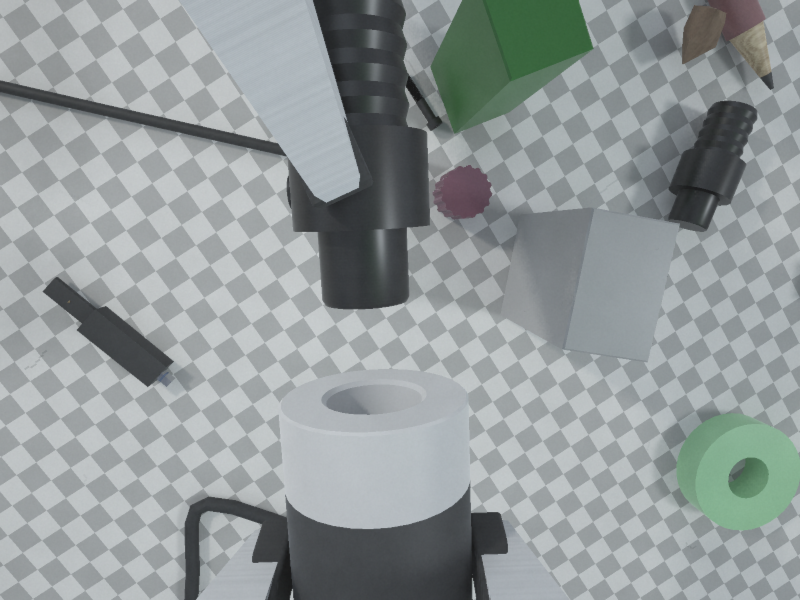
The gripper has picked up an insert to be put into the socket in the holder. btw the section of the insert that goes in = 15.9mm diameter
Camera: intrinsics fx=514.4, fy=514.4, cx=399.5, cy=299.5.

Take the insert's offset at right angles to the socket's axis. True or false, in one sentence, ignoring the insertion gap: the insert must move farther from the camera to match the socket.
False, it must not move farther from the camera.
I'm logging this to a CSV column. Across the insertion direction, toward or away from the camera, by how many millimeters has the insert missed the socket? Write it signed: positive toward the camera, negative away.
-10
